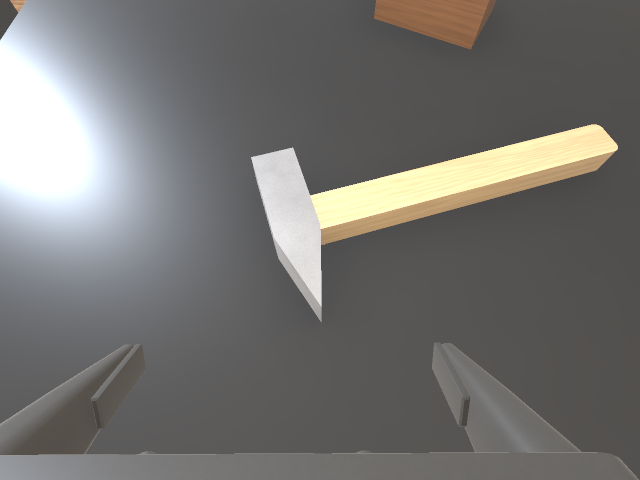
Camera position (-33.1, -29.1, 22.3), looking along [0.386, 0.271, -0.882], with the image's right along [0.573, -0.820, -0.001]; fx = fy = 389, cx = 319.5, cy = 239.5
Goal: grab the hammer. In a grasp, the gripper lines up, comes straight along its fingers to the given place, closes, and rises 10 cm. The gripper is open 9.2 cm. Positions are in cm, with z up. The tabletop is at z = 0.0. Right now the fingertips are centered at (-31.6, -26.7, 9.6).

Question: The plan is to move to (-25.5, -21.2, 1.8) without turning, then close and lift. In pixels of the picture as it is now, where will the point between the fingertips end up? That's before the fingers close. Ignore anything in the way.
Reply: (285, 243)

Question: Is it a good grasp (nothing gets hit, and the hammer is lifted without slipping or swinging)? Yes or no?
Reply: Yes

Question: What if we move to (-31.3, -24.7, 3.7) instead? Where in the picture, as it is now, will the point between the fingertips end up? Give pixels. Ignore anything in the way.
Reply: (266, 352)

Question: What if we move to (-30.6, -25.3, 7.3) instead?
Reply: (278, 326)

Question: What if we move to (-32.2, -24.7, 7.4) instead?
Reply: (239, 350)

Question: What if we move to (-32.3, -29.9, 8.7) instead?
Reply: (358, 440)

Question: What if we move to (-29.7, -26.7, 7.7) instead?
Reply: (322, 323)

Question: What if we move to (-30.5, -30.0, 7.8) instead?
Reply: (386, 395)

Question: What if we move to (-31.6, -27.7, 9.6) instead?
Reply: (314, 374)
